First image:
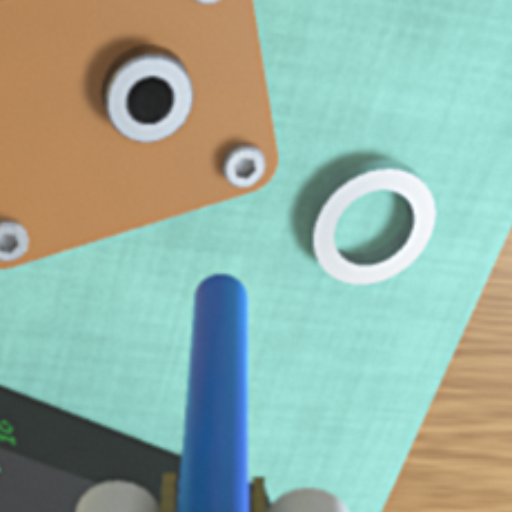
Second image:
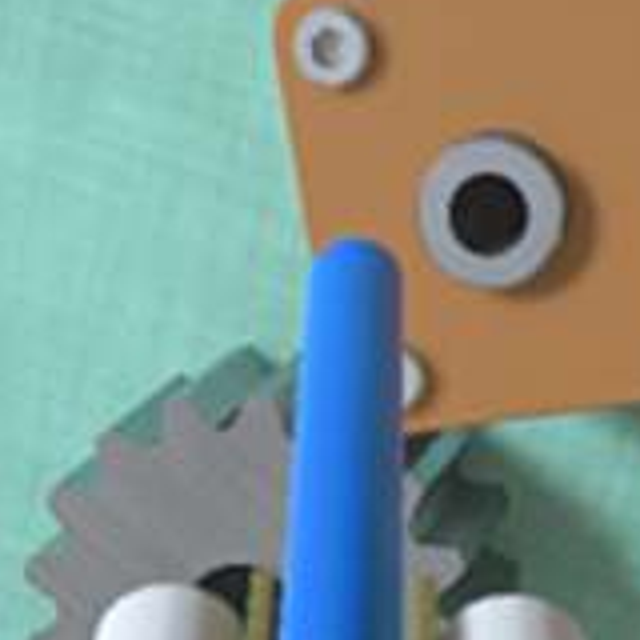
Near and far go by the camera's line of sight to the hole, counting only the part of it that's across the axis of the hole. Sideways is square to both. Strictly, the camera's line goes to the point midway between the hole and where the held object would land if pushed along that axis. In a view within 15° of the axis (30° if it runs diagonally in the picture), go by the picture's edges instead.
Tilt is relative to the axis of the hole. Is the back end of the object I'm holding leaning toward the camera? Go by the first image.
Yes.

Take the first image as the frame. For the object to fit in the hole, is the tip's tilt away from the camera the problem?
Yes

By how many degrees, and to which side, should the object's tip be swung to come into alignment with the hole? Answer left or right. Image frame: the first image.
9 degrees, left

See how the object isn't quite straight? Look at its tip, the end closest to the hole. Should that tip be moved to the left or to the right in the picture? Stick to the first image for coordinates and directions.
Left

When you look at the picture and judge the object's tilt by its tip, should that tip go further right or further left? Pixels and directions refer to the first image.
The tip should go further left.

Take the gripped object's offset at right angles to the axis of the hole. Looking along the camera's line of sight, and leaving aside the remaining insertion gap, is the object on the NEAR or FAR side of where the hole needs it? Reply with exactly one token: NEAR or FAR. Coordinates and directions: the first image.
FAR

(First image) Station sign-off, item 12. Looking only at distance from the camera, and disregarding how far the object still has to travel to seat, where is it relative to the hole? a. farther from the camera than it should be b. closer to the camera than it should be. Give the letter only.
a

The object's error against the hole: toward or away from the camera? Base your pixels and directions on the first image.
Away
